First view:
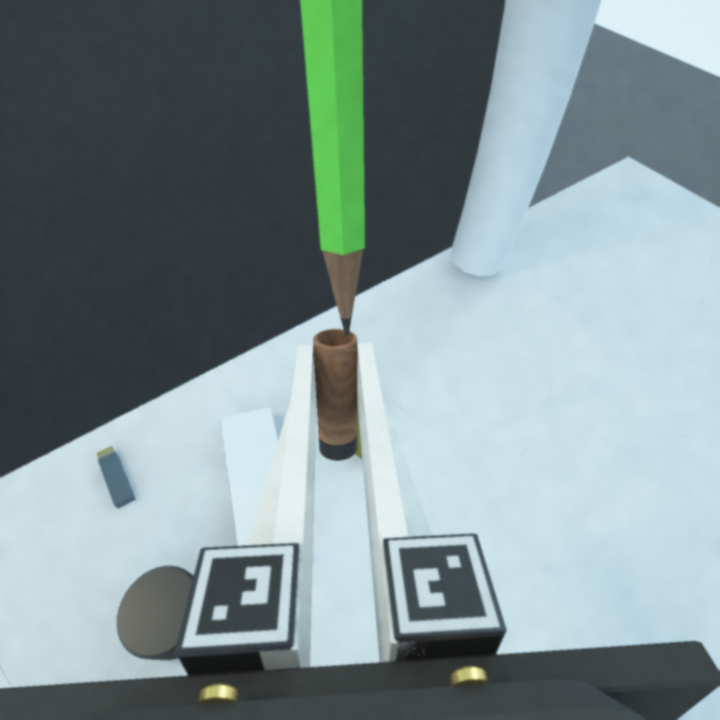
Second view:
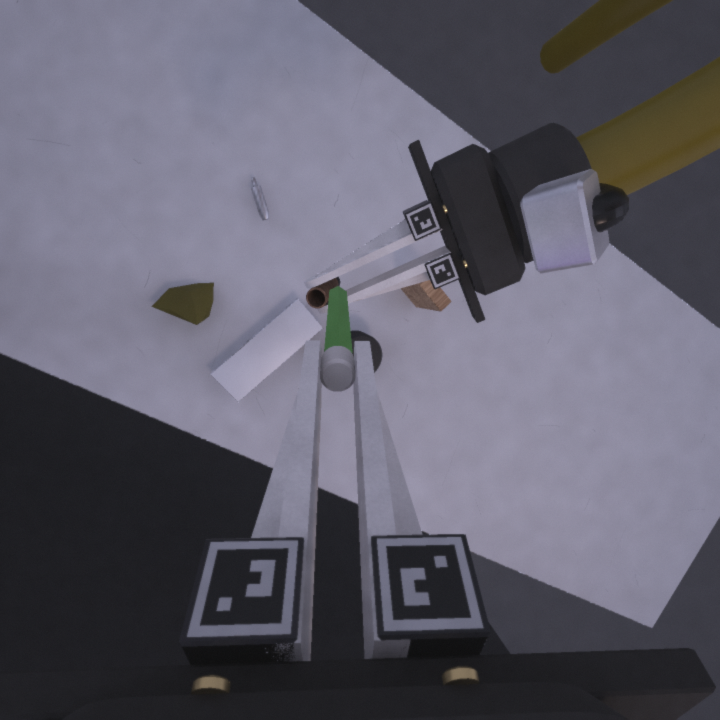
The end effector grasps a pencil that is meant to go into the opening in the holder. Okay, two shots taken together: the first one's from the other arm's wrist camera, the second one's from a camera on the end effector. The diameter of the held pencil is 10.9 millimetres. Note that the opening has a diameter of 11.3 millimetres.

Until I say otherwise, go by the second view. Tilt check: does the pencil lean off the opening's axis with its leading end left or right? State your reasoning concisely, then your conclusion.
Leading end at [337, 286]
50 mm back along its center line: [337, 306]
If it were straight, that would be at [318, 311]
The difference has a component of 19.4 px right
At about 1.99 px/mm, that's 19.4 / 1.99 = 9.7 mm
Its tail end leans asin(9.7 / 50) = 11° that way, so its leading end points left
Answer: left
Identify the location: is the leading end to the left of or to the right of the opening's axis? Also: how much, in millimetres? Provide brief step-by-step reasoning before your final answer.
Leading end at [337, 286], opening at [316, 298]
Gap along the axis ≈ 10.2 mm
Pushed straight in, it lands at [340, 282]
Its miss has a component of 25.1 px right
Scale that way ≈ 1.57 px/mm
Offset = 25.1 / 1.57 = 16.0 mm
Answer: right, 16.0 mm
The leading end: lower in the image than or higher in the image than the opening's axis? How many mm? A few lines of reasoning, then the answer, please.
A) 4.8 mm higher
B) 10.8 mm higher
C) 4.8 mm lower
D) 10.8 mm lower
Leading end at [337, 286], opening at [316, 298]
Gap along the axis ≈ 10.2 mm
Pushed straight in, it lands at [340, 282]
Its miss has a component of 16.9 px toward the top of the picture
Scale that way ≈ 1.57 px/mm
Offset = 16.9 / 1.57 = 10.8 mm
Answer: B
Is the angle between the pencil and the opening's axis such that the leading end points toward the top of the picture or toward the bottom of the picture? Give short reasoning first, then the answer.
Leading end at [337, 286]
50 mm back along its center line: [337, 306]
If it were straight, that would be at [318, 311]
The difference has a component of 5.4 px toward the top of the picture
At about 1.95 px/mm, that's 5.4 / 1.95 = 2.8 mm
Its tail end leans asin(2.8 / 50) = 3° that way, so its leading end points toward the bottom of the picture
Answer: down
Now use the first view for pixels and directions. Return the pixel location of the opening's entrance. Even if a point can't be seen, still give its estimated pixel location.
[335, 337]
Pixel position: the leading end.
[346, 335]
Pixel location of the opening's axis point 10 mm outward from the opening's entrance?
[334, 307]
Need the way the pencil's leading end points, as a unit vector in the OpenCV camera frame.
[0.02, 0.75, 0.66]
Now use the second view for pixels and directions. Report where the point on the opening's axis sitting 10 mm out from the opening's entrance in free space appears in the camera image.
[312, 302]
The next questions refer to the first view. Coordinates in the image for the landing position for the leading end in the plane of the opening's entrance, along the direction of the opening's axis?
[347, 368]
